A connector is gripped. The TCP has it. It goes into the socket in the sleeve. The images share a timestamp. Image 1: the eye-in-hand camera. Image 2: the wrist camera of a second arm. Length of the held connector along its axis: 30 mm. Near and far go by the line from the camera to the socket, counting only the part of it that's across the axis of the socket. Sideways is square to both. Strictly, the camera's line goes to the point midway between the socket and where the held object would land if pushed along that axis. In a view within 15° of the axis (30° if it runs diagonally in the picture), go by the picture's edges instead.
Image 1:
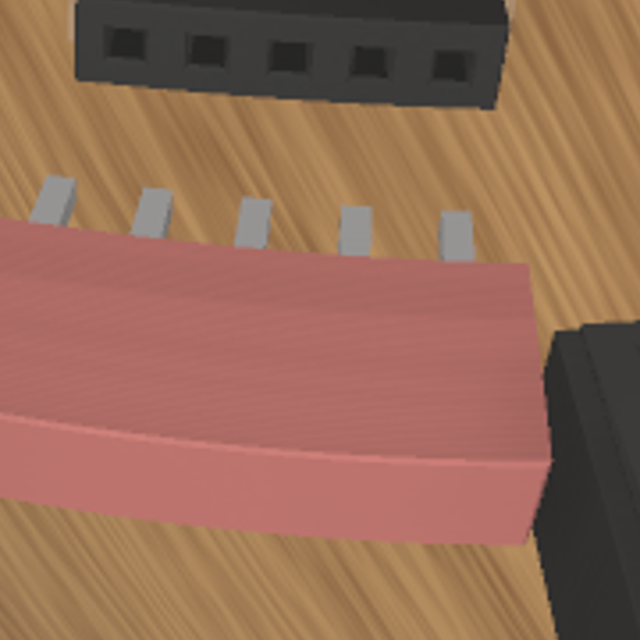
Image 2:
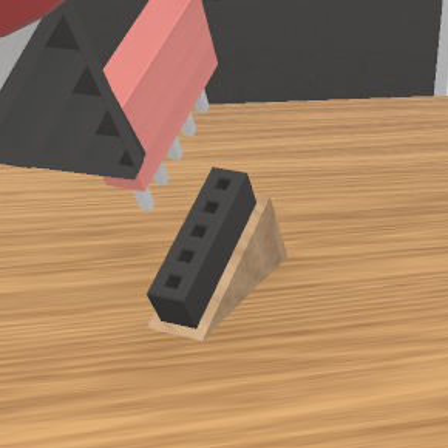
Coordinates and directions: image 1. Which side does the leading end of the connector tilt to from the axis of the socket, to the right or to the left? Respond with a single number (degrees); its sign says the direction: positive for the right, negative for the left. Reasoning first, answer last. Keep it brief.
Leading end at (256, 209)
20 mm back along its center line: (228, 383)
If it were straight, that would be at (243, 387)
The difference has a component of 15.1 px to the left
At about 14.75 px/mm, that's 15.1 / 14.75 = 1.0 mm
Its back end leans asin(1.0 / 20) = 3° that way, so its leading end points to the right
Final answer: 3

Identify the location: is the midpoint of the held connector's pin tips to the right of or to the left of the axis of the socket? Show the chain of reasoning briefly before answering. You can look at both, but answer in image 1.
Leading end at (256, 209), socket at (289, 59)
Gap along the axis ≈ 24.1 mm
Pushed straight in, it lands at (266, 53)
Its miss has a component of 23.2 px to the left
Scale that way ≈ 10.34 px/mm
Offset = 23.2 / 10.34 = 2.2 mm
Final answer: left

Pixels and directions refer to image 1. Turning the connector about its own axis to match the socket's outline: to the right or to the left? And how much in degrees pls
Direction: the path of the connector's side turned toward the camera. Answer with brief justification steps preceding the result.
Across its leading end, its midline runs from (47, 186) to (469, 223)
Matched to the socket, that would run from (47, 182) to (468, 227)
So it's rolled about 1° to the left
Final answer: right, 1°

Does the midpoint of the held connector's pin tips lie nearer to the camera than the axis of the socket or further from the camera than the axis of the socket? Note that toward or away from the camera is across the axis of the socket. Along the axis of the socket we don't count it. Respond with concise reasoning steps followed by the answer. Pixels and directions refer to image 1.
Image 1: leading end at (256, 209), socket at (289, 59)
Image 2: leading end at (176, 156), socket at (198, 230)
Let g be the gap along the axis, d the offset away from image 1's camera, and s the offset to the right in image 1
s ≈ -2.2 mm
In image 1 it looks 12.5 mm out along the axis: 0.54 g + 0.84 d + 0.01 s = 12.5
In image 2 it looks 1.9 mm across the axis (right is positive): -0.78 d - 0.62 s = 1.9
Solving: g = 24.3 mm, d = -0.7 mm
Final answer: nearer

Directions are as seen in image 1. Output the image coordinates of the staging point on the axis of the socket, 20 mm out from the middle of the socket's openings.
(285, 186)

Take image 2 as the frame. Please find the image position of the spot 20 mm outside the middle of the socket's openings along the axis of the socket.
(175, 175)

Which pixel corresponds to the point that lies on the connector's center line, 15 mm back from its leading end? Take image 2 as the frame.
(158, 104)

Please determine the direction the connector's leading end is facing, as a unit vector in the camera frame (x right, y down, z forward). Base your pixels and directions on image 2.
[0.10, 0.54, 0.83]

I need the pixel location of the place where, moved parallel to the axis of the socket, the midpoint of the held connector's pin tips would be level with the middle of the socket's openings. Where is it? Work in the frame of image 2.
(203, 223)
